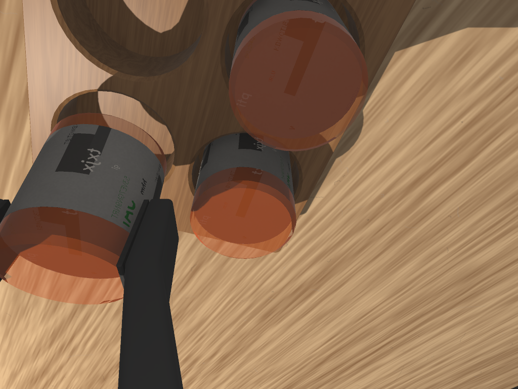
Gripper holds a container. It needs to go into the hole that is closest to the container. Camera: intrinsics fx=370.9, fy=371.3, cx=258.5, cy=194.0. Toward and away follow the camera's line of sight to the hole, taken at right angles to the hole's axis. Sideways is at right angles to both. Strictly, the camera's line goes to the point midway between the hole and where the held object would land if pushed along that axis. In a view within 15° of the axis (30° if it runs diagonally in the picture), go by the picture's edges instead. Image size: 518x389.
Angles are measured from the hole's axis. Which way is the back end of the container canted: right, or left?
It's canted right.

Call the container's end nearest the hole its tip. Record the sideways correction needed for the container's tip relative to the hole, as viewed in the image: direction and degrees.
Right, 6°

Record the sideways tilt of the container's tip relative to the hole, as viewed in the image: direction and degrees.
Left, 6°

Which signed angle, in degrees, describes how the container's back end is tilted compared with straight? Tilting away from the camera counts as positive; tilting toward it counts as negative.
+10°

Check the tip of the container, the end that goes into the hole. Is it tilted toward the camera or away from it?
Toward the camera

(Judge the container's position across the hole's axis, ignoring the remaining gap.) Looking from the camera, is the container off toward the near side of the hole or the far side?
Near side
